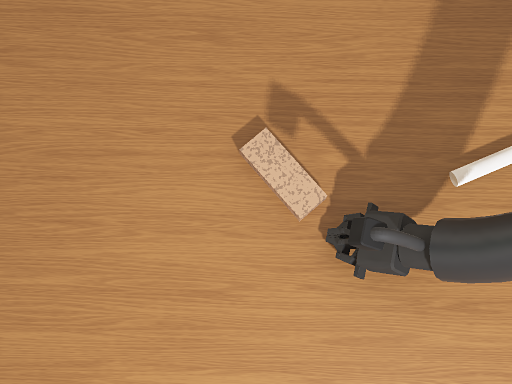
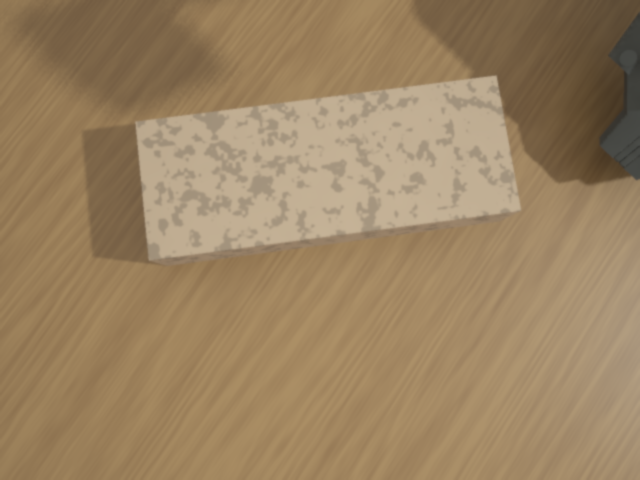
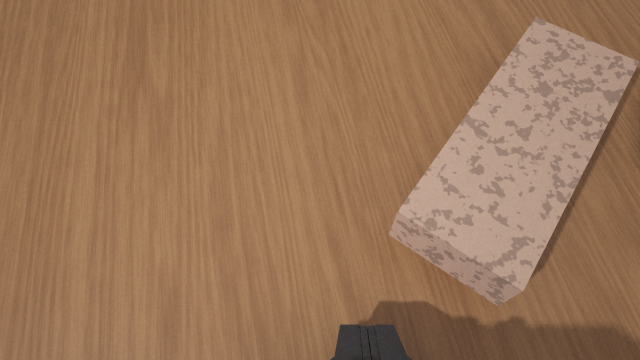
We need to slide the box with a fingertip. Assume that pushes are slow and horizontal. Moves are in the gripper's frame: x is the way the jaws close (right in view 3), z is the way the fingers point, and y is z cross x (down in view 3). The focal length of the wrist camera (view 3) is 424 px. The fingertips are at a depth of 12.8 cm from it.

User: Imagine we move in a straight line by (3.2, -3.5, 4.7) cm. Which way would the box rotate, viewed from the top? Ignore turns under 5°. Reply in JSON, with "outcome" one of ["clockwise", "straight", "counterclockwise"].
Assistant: {"outcome": "clockwise"}

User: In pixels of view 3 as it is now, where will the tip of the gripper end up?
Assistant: (446, 176)

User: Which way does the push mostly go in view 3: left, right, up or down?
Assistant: up

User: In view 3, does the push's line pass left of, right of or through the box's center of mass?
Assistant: Left of it
